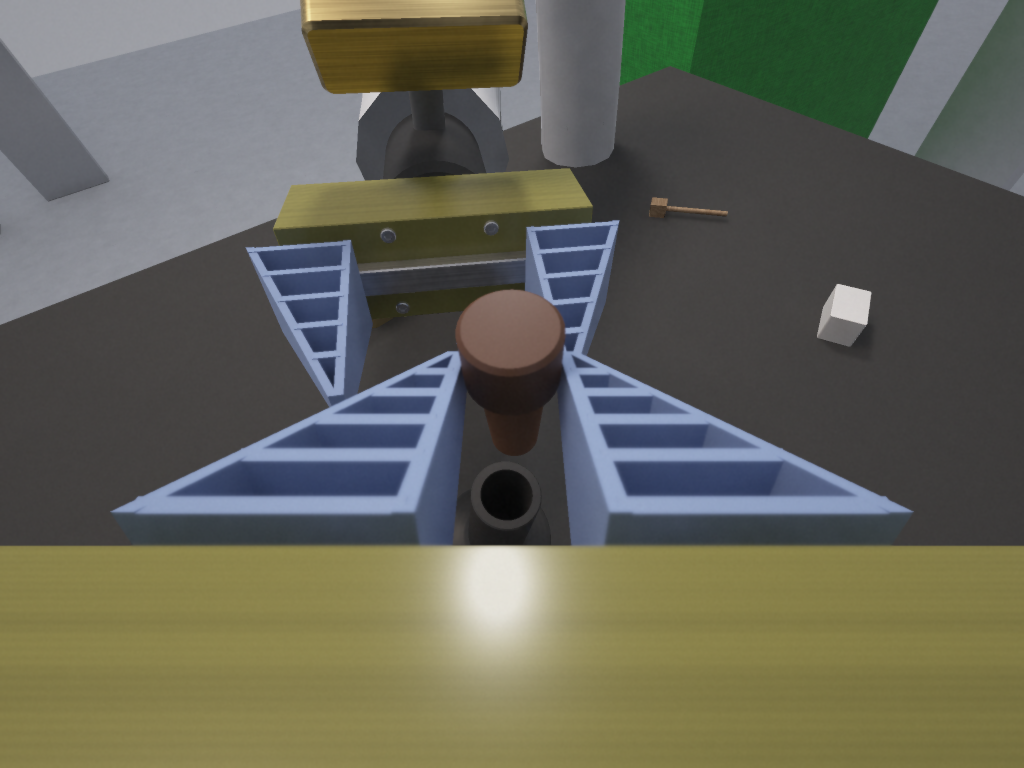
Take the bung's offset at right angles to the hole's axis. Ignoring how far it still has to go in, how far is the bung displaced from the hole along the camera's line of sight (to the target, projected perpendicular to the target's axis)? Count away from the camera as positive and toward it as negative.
+8 mm

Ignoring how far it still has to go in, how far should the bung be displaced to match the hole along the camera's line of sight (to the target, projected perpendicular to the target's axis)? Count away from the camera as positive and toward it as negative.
-8 mm

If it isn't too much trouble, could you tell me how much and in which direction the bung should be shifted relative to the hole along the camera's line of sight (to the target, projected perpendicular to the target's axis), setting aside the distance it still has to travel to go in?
8 mm toward the camera

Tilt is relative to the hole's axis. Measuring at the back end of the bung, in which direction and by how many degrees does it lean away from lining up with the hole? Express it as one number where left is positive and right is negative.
+6.7°

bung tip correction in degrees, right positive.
-6.7

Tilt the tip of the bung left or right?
Left
